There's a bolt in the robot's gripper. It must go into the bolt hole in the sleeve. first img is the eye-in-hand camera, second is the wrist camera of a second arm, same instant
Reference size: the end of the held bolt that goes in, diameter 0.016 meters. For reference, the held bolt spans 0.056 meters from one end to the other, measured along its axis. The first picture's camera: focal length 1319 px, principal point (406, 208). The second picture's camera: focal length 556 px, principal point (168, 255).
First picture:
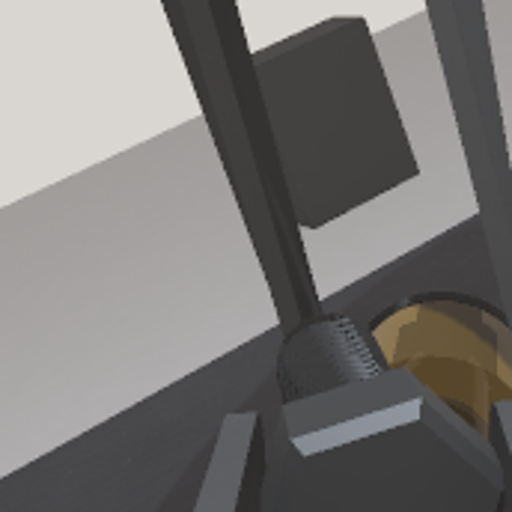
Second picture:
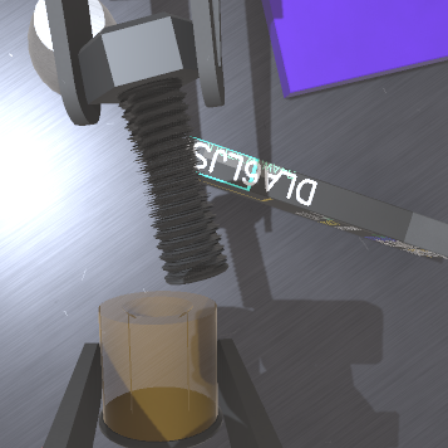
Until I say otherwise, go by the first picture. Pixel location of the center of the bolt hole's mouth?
(435, 455)
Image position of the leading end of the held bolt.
(327, 362)
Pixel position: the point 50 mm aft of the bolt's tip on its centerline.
(380, 503)
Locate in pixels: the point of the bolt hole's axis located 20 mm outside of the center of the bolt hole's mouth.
(428, 509)
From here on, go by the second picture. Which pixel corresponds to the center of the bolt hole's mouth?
(157, 306)
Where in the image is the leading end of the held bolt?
(197, 275)
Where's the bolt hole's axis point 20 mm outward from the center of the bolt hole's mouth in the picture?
(155, 235)
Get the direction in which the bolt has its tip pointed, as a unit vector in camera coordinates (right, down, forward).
[0.25, 0.96, 0.13]
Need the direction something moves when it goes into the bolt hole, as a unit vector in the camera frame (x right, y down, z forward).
[0.02, 0.98, 0.19]
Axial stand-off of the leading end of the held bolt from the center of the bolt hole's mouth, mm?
14 mm
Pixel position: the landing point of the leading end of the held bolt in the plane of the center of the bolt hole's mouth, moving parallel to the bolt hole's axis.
(198, 331)
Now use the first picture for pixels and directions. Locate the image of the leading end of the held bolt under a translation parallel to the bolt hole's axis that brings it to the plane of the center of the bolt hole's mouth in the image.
(338, 334)
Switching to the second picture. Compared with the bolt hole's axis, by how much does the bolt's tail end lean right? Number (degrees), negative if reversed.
-13
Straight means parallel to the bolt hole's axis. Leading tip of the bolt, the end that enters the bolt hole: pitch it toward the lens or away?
Away
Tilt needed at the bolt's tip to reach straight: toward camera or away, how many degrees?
Away, 3°
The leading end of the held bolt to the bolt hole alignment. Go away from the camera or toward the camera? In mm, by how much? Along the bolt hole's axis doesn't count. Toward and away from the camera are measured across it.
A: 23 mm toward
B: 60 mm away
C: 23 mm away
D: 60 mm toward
C
